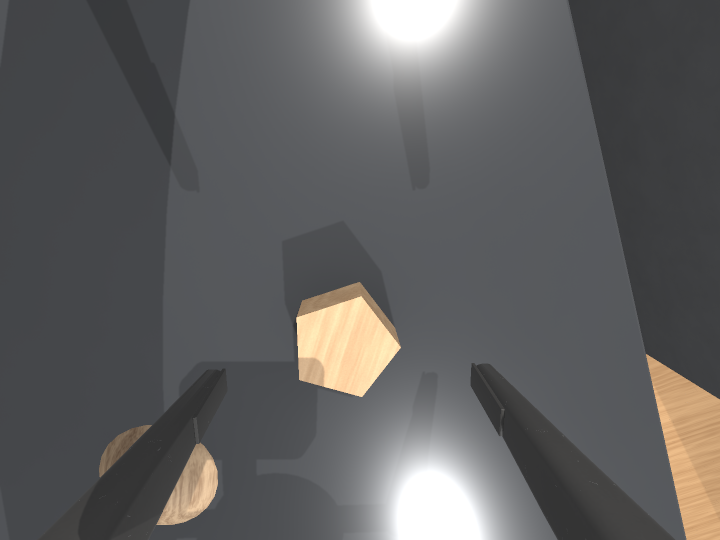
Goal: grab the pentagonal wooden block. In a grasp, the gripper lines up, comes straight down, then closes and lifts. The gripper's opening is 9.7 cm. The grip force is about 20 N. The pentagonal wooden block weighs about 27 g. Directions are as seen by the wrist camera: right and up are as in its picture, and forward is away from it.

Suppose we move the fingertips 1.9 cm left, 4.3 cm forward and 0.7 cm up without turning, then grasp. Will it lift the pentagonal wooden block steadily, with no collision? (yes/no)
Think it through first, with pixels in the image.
Open fingertips: (215, 343) and (411, 339)
Their height above the table: 1.6 cm
Way in: clear.
The fingers overlap it by 1.0 cm from their tips.
Width at the pads: 4.8 cm
Once gripped, the pads press on it head-on.
Weight: about 27 g
Center of mass: (344, 337), 0.2 cm horizontally from the middle of where it's gripped
The pads can hold that.
Answer: yes
